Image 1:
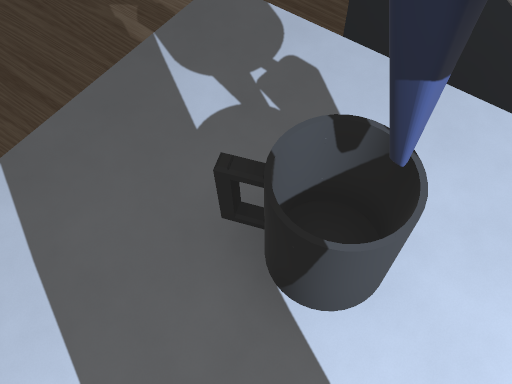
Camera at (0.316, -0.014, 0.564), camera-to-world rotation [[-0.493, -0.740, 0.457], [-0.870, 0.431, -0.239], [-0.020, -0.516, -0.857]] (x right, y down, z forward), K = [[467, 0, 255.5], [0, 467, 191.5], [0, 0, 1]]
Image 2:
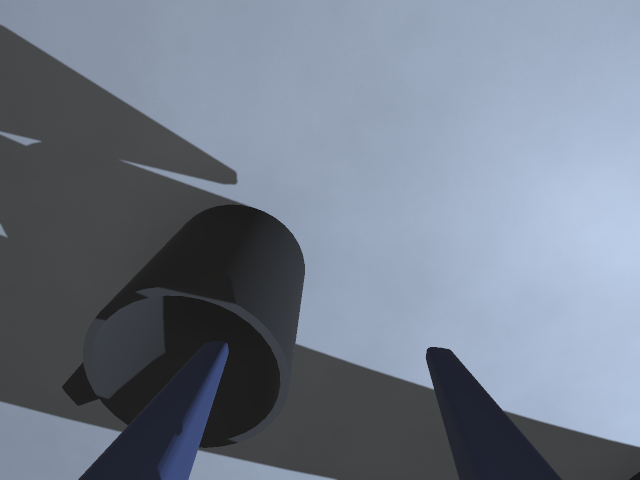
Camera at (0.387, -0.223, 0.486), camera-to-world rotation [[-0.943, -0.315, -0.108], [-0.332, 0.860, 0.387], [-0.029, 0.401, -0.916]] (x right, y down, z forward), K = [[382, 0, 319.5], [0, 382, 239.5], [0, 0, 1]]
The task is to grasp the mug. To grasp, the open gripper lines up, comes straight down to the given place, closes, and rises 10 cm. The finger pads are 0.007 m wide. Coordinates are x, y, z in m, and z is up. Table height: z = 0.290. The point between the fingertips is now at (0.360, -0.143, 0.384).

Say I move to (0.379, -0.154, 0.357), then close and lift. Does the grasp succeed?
No
